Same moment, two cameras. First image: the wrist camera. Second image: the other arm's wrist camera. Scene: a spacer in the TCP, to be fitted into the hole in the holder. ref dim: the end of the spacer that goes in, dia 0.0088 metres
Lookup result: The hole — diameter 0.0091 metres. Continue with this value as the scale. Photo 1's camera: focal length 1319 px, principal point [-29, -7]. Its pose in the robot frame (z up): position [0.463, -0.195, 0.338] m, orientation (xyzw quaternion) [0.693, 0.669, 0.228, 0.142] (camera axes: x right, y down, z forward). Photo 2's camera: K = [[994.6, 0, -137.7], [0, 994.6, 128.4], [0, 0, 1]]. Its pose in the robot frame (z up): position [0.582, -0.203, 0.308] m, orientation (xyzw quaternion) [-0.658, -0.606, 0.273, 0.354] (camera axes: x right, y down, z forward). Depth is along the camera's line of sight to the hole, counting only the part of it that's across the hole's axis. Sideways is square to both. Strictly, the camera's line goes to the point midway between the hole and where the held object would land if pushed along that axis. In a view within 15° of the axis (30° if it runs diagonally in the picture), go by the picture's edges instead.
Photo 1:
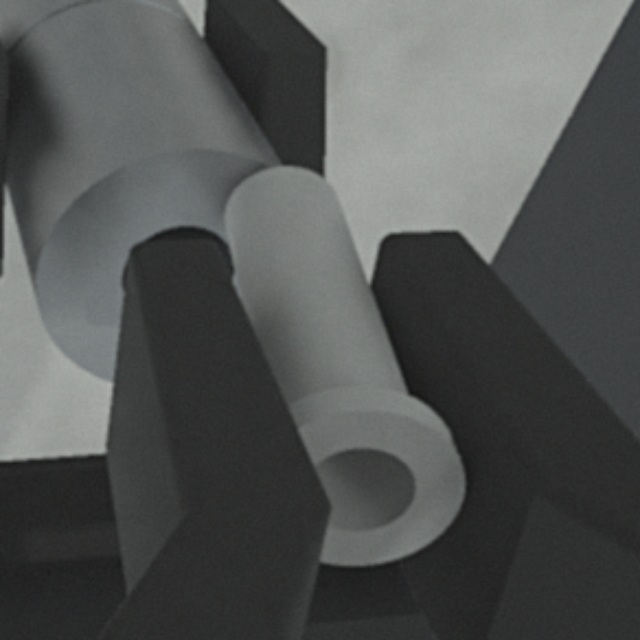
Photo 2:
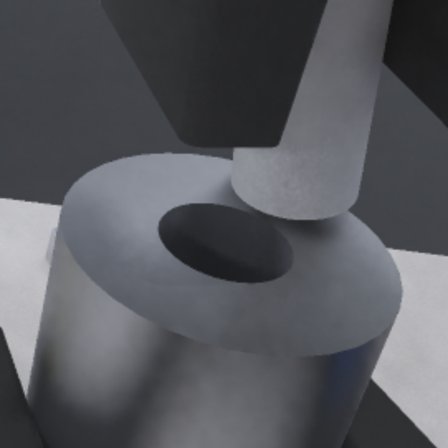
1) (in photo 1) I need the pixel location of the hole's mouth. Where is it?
[178, 274]
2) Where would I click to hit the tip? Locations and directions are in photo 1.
[282, 215]
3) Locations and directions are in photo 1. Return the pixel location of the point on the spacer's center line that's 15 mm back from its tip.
[318, 344]
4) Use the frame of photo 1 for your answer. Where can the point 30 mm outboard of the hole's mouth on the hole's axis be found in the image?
[312, 584]
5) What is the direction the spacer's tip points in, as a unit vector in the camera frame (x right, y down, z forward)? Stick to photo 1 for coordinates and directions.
[0.06, -0.42, 0.91]
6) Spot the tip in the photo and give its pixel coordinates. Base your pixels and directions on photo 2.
[293, 183]
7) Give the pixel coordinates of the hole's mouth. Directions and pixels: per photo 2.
[224, 240]
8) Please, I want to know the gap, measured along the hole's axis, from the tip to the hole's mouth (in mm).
1
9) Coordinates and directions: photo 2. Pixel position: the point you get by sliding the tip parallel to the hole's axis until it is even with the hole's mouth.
[290, 193]
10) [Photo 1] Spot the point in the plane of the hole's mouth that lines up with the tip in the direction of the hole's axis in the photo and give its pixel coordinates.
[278, 209]
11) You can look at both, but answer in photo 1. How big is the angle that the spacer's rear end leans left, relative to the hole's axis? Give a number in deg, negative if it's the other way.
9
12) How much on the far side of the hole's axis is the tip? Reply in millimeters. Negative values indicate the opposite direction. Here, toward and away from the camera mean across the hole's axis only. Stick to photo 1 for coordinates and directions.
-2
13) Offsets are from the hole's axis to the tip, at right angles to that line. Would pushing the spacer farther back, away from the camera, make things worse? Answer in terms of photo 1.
No
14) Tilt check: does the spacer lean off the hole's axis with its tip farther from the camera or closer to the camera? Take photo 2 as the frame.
farther
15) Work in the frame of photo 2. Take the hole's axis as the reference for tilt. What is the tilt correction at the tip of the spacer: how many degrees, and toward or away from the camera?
6° toward the camera
